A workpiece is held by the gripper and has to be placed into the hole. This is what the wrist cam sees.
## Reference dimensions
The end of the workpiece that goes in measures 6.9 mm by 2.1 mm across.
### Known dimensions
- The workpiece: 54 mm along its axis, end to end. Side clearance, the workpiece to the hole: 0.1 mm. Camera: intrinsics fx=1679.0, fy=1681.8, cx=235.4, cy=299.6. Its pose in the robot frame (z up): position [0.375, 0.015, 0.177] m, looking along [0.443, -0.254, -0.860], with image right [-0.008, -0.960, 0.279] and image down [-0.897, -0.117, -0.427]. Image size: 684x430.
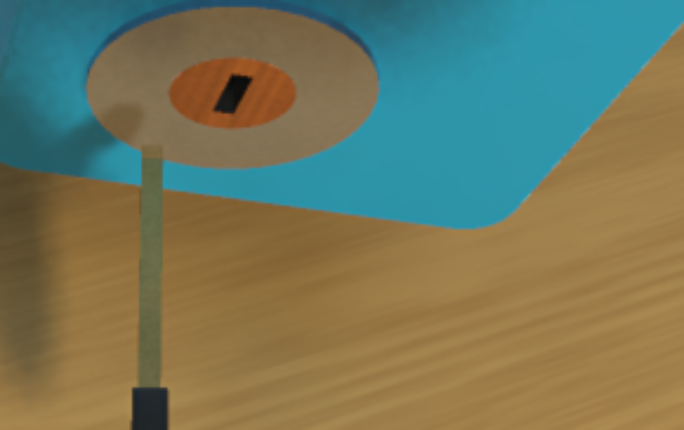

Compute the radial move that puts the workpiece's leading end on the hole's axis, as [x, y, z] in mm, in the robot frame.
[0.0, -7.6, 2.6]

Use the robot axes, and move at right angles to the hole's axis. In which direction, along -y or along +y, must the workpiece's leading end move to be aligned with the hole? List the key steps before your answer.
Move right ≈ 8.0 mm, along [0.00, -0.97, 0.25]
Move to the far side ≈ -0.6 mm, along [0.00, -0.25, -0.97]
y: 8.0 × -0.97 + -0.6 × -0.25 = -7.6 mm
Answer: -y

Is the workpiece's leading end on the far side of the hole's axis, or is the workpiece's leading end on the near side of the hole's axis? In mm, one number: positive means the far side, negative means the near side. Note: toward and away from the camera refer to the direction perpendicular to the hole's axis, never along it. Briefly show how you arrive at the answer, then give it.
Leading end at (152, 150), hole at (232, 94)
Gap along the axis ≈ 6.4 mm
Pushed straight in, it lands at (153, 96)
Its miss has a component of 3.2 px to the far side
Scale that way ≈ 5.47 px/mm
Offset = 3.2 / 5.47 = 0.6 mm
Answer: 0.6

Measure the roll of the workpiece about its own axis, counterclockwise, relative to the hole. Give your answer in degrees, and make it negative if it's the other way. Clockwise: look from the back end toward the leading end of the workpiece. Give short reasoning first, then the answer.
Across its leading end, its midline runs from (141, 150) to (162, 150)
Matched to the hole, that would run from (142, 149) to (162, 152)
So it's rolled about 12° counterclockwise
Answer: 12

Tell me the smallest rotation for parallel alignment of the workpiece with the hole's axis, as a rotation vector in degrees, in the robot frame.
[0, 0, 0]

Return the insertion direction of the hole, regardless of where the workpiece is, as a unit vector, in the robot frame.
[1.00, 0.00, 0.00]

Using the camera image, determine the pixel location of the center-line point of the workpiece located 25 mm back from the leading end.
(148, 381)

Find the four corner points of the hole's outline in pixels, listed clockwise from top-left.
(231, 73), (253, 76), (233, 114), (212, 110)

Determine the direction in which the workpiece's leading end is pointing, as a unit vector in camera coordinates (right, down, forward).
[-0.01, -0.90, 0.44]

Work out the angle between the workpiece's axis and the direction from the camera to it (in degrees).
59°

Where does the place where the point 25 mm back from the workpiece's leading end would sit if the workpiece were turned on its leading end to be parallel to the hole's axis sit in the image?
(148, 381)
